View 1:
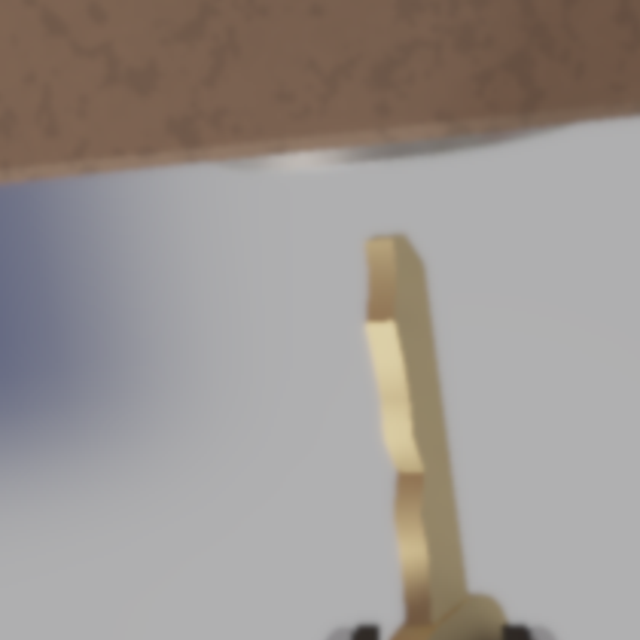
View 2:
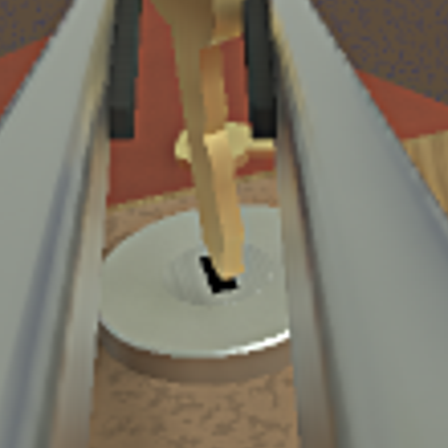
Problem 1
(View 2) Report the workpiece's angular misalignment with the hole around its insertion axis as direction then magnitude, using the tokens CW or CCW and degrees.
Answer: CCW 14

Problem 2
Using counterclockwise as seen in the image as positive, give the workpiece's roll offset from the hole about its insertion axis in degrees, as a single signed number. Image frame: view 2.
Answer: 14

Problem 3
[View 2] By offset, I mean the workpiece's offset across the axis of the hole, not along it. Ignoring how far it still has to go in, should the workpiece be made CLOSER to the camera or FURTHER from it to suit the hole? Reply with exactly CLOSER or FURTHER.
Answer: FURTHER

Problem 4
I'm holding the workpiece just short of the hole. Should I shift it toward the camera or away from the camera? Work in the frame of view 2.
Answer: I should shift it away from the camera.

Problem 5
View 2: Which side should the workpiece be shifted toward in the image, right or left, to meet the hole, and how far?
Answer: Left, 1.4 mm

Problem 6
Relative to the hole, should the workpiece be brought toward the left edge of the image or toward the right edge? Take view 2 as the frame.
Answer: It should be brought toward the left edge.
